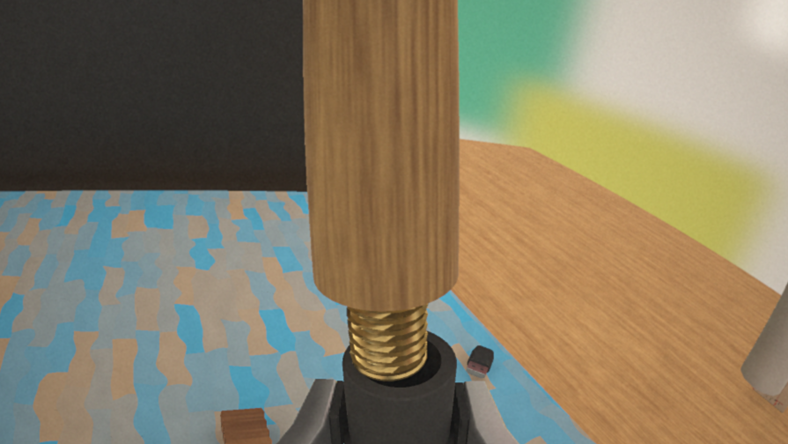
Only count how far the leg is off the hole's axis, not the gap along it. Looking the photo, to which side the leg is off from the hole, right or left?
Left

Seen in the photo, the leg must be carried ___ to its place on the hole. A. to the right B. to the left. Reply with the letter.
A
